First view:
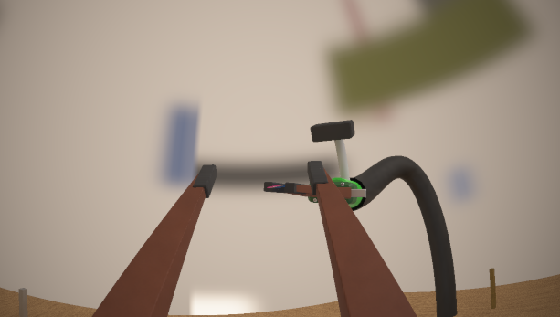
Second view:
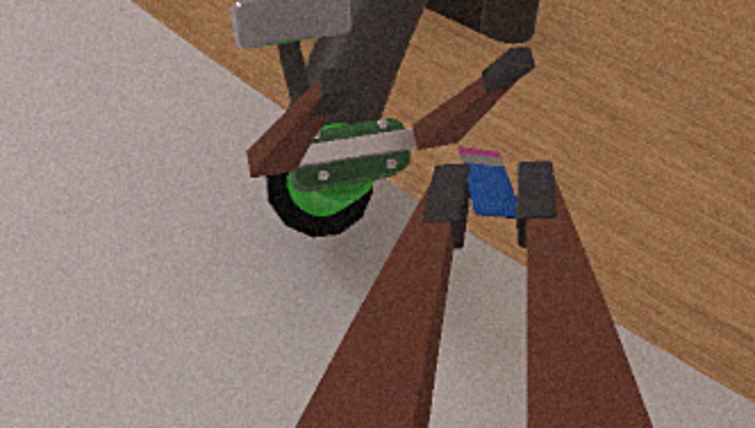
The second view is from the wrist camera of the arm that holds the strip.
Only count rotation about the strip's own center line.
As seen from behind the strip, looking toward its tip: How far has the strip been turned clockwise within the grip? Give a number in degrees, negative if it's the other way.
+14
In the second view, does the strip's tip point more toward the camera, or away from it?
away
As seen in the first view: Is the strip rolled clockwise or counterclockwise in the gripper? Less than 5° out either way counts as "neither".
counterclockwise
